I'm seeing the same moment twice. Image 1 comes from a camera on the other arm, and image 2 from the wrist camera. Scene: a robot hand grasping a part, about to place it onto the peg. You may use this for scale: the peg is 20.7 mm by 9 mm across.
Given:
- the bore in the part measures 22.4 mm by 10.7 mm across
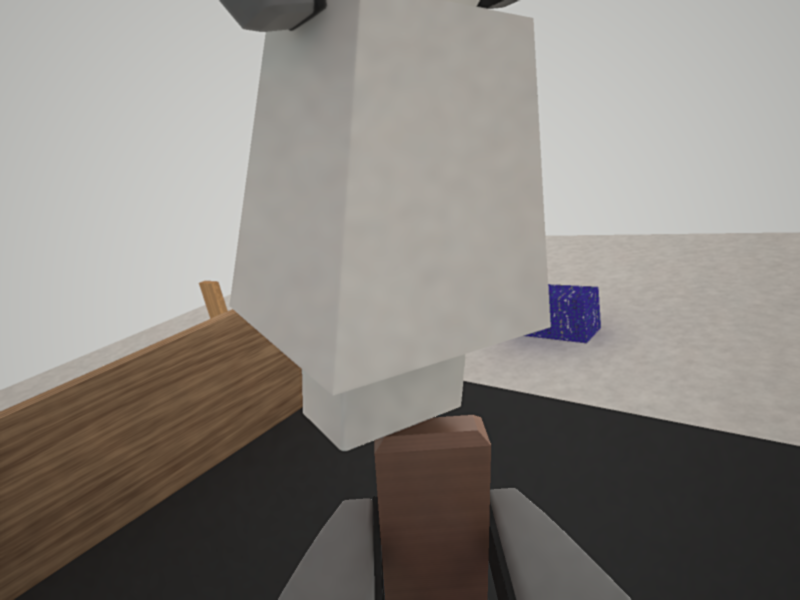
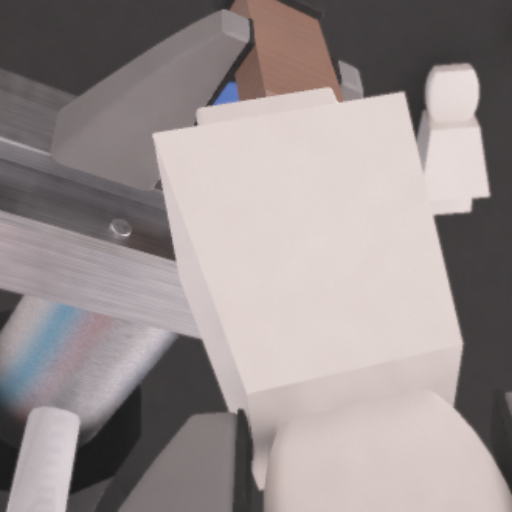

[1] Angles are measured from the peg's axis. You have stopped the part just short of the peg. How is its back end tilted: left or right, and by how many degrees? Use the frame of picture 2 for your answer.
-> Right, 4°
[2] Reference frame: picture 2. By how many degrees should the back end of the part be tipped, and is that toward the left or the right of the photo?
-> 4°, toward the left.
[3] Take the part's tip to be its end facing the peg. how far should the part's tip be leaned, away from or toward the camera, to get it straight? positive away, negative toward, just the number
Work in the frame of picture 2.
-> +3°
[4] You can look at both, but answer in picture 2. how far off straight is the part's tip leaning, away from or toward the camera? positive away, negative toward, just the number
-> -3°
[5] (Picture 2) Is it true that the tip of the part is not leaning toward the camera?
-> No
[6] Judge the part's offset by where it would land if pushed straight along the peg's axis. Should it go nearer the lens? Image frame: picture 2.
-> No
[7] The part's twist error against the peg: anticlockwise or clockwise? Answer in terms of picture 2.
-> The twist error is anticlockwise.
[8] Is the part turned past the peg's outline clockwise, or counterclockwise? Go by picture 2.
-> counterclockwise
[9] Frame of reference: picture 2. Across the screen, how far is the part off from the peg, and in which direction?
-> 6.0 mm to the left
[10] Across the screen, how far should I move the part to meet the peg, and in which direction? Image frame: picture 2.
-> 6.0 mm to the right
